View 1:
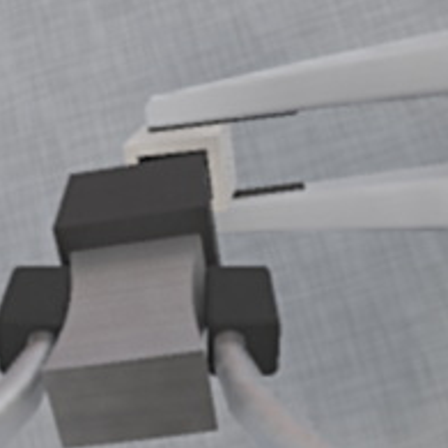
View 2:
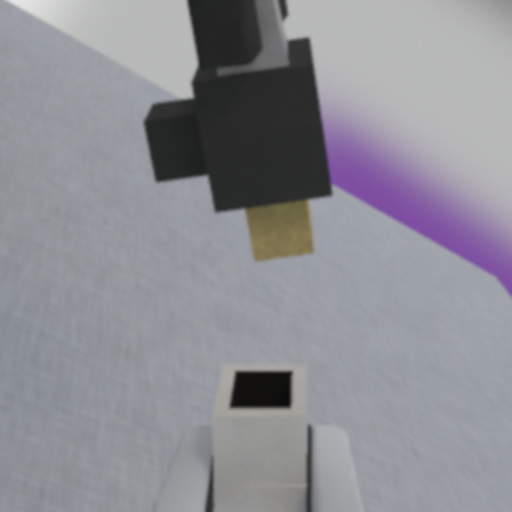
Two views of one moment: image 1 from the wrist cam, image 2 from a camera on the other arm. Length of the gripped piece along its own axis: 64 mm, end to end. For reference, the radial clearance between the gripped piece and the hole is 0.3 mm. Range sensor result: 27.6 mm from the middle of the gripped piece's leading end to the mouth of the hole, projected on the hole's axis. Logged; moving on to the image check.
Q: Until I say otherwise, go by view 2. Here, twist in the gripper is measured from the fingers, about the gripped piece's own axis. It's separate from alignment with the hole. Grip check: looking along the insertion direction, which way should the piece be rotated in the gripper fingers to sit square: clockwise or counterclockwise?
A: Clockwise
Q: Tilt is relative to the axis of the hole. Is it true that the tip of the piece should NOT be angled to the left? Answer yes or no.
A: no
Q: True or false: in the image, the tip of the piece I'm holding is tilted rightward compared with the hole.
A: True
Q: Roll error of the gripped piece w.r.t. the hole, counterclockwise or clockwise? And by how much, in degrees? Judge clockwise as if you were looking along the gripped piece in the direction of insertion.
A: counterclockwise, 1 degree
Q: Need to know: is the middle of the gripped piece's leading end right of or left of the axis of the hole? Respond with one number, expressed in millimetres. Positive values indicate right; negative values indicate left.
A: 4.2
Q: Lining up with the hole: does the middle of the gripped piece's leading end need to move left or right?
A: left
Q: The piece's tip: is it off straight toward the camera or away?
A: Away, by 7°.
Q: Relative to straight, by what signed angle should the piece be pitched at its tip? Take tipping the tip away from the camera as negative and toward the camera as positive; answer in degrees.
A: +7°
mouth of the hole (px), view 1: (175, 177)
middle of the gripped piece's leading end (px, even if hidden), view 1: (148, 192)
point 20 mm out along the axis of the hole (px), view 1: (159, 203)
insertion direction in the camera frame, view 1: [0.14, -0.28, 0.95]
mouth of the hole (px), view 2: (262, 388)
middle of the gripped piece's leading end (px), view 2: (284, 241)
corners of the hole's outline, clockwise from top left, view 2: (235, 370), (292, 370), (291, 408), (228, 409)
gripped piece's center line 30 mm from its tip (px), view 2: (257, 77)
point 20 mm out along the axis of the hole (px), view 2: (261, 282)
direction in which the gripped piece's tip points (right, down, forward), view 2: [0.14, 0.95, 0.26]
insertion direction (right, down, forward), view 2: [0.00, 0.99, 0.14]
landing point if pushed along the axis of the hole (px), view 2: (285, 388)
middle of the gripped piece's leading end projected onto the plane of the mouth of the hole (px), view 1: (172, 158)
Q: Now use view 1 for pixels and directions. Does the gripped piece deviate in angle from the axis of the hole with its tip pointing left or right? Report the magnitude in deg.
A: left, 8 degrees
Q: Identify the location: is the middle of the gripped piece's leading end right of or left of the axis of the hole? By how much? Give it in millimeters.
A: left, 0.6 mm
